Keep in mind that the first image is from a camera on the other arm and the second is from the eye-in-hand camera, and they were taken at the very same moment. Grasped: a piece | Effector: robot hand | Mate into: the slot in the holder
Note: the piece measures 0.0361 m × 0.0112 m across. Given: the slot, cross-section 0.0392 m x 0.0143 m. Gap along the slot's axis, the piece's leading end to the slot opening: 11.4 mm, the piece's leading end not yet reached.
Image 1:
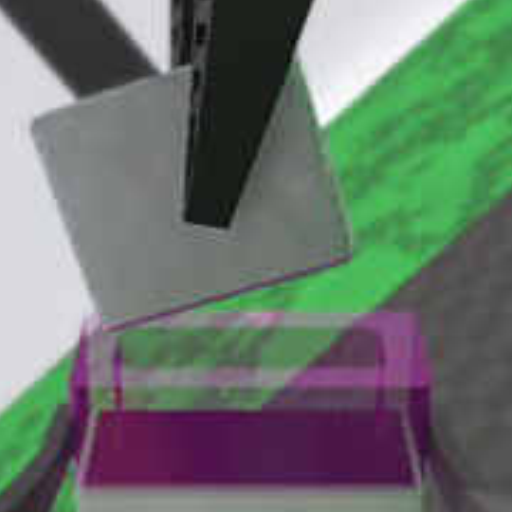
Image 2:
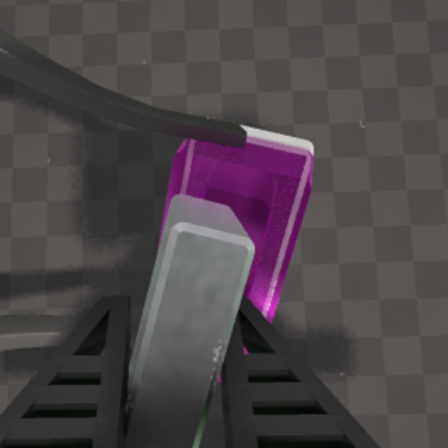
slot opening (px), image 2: (216, 281)
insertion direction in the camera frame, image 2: [0.21, -0.47, 0.86]
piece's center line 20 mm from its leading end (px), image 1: (184, 150)
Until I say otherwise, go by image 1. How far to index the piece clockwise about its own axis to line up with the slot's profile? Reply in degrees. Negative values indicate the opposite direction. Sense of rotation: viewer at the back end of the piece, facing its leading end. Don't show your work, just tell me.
-3
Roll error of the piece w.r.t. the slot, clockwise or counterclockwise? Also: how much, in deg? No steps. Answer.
3° clockwise
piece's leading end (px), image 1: (230, 290)
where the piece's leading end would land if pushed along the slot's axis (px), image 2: (190, 263)
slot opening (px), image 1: (249, 347)
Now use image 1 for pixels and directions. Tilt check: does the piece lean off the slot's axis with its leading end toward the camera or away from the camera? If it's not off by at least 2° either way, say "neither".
toward
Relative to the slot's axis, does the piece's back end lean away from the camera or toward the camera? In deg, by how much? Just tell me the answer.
10° away
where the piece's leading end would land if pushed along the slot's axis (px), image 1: (231, 364)
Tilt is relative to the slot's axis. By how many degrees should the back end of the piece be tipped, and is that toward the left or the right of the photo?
18°, toward the right.
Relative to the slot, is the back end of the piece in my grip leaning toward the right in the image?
No
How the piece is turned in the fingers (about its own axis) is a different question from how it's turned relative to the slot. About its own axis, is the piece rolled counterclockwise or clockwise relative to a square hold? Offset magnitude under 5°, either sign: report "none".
clockwise
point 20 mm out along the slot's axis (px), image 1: (249, 216)
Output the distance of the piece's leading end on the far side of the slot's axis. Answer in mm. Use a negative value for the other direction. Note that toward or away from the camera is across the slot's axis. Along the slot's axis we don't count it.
-6
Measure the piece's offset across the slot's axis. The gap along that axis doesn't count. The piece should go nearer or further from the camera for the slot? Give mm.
Further, 6 mm.
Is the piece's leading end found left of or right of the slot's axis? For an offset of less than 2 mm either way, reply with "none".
left
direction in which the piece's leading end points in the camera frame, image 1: [0.31, 0.91, 0.29]
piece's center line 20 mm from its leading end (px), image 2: (180, 333)
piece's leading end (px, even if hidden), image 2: (178, 294)
